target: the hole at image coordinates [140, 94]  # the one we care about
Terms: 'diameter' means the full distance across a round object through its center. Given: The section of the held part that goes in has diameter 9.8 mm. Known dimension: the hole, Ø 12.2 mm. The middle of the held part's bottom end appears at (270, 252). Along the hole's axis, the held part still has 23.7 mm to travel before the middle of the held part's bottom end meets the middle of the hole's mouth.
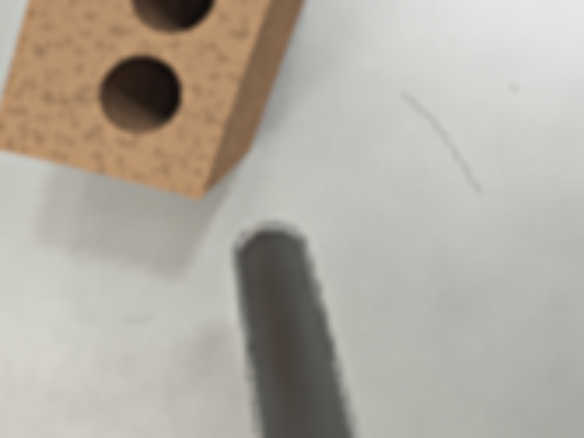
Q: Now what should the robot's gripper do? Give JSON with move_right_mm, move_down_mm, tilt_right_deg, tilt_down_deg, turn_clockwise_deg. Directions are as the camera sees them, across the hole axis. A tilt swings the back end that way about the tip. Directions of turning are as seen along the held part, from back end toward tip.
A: {"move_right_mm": -20.0, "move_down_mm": -20.6, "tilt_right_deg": -9, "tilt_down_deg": -13, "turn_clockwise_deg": 0}
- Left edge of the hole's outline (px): (98, 98)
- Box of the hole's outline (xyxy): [99, 54, 182, 134]
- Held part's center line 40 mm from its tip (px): (304, 422)
